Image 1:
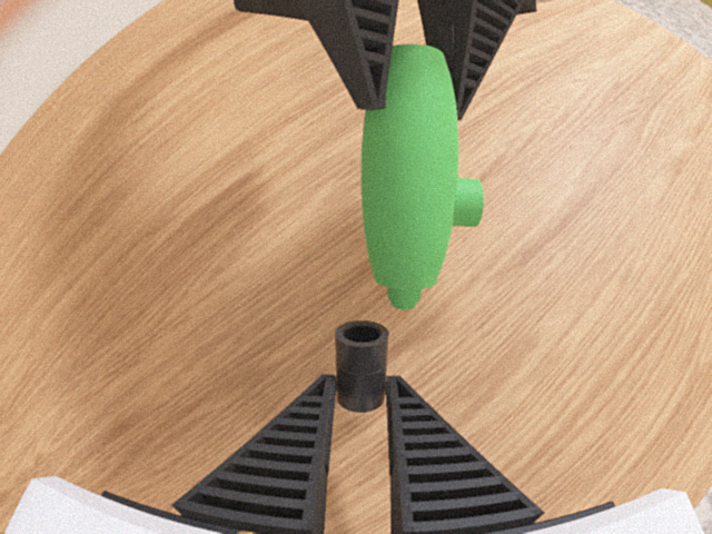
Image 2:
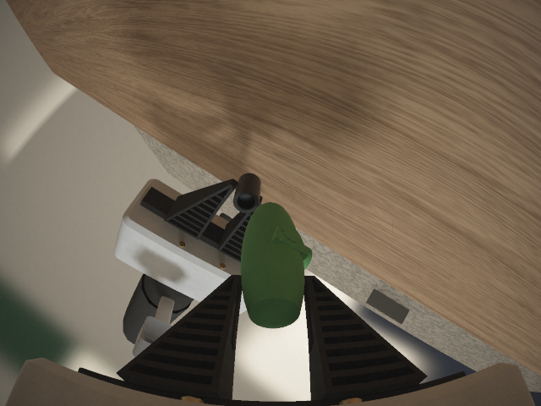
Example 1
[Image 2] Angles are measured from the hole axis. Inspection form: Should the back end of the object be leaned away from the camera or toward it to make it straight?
The back end should be leaned 3° away from the camera.

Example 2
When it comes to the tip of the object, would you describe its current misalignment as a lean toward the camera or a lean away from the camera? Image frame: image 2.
Away

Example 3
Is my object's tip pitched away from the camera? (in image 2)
Yes.

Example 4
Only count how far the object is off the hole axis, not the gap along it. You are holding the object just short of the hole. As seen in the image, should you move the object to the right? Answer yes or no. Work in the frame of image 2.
No

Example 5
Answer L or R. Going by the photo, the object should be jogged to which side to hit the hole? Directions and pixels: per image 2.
L

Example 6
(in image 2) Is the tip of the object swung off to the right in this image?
No.

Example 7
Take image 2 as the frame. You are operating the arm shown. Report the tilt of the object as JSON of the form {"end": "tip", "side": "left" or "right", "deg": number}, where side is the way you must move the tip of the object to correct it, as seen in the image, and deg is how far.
{"end": "tip", "side": "right", "deg": 2}

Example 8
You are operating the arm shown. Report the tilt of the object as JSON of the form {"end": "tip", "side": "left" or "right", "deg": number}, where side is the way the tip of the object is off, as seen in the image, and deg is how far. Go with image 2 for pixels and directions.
{"end": "tip", "side": "left", "deg": 2}
